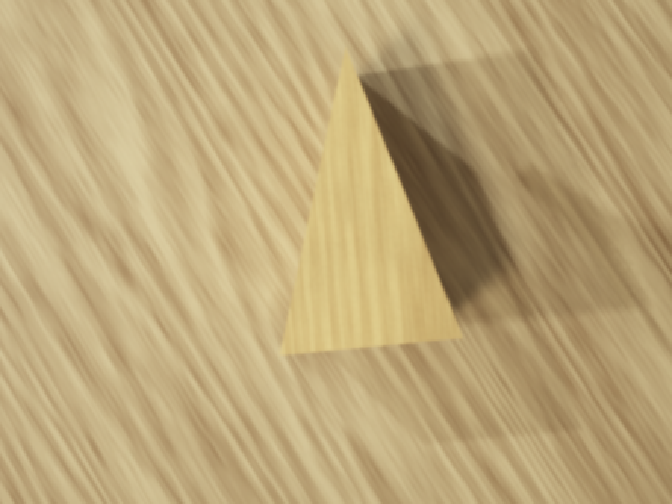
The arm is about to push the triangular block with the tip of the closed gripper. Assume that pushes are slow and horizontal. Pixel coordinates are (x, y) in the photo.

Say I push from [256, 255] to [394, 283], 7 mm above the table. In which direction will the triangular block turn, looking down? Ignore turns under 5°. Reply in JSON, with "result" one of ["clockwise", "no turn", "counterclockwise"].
{"result": "counterclockwise"}
